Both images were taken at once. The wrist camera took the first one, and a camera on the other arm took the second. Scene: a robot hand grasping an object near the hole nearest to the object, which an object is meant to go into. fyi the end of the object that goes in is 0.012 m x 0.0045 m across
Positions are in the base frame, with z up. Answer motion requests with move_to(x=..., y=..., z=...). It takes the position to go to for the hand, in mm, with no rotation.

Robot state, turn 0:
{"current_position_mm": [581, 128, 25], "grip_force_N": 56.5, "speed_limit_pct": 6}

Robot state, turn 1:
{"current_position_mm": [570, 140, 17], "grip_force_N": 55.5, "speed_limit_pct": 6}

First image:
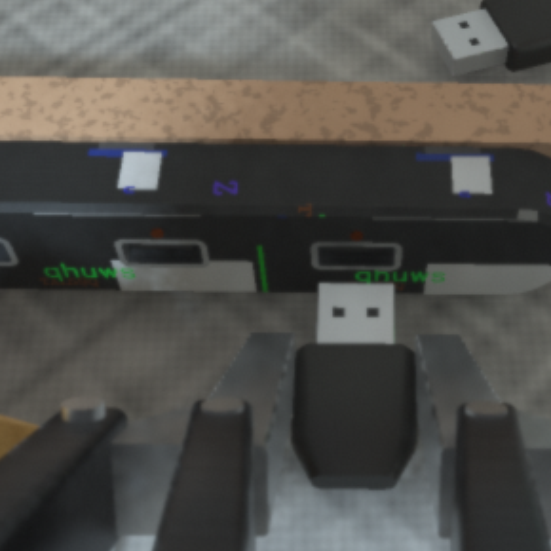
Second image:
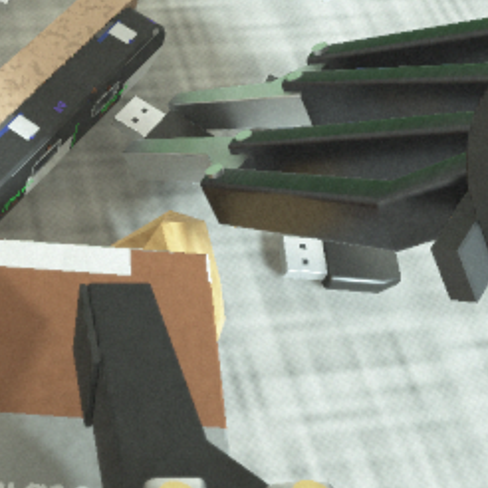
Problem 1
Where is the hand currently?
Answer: [570, 140, 17]

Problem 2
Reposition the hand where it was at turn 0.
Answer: move_to(x=581, y=128, z=25)
